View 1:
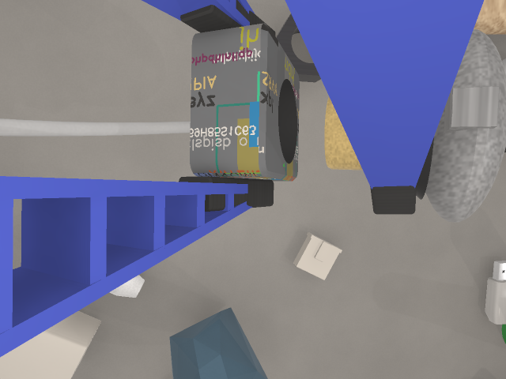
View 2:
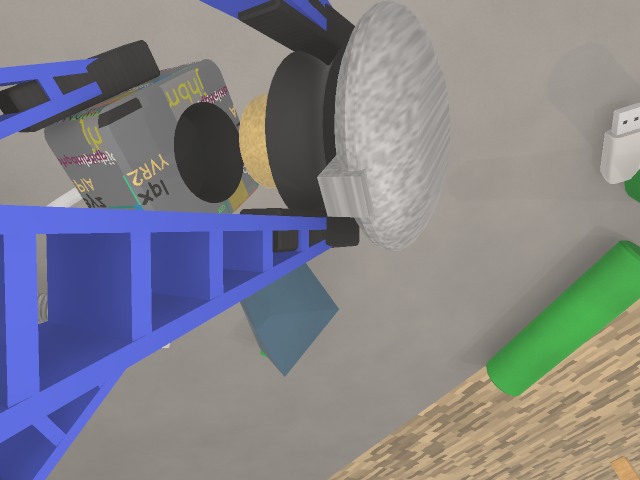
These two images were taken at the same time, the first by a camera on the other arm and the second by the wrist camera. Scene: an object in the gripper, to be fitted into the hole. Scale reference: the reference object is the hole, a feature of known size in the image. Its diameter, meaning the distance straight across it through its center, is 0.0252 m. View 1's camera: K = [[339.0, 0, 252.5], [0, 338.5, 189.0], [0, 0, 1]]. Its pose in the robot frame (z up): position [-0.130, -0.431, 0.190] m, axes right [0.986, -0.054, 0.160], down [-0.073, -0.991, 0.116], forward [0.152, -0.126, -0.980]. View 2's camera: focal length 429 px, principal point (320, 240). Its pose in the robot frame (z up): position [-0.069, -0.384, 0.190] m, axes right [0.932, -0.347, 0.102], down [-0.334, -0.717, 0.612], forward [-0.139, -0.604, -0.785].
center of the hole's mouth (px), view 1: (288, 122)
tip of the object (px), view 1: (329, 131)
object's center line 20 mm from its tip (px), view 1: (398, 130)
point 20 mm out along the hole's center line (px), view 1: (357, 118)
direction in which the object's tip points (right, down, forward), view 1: [-0.94, -0.05, 0.34]
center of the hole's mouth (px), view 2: (212, 153)
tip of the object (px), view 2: (267, 142)
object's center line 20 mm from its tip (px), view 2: (337, 137)
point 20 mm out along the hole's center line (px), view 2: (277, 146)
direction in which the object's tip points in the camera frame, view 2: [-0.88, -0.05, 0.47]
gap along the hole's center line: 11.4 mm
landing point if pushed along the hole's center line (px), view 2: (232, 146)
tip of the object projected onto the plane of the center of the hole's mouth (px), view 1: (294, 133)
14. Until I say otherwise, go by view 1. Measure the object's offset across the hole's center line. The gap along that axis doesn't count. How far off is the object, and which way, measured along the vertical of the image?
3.4 mm toward the bottom
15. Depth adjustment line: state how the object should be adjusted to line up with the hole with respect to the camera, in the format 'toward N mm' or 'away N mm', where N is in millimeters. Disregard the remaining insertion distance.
toward 7.7 mm
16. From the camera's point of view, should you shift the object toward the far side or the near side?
The near side
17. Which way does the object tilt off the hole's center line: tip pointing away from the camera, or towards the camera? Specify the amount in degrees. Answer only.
1° away
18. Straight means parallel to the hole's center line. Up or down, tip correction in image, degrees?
Down 2°
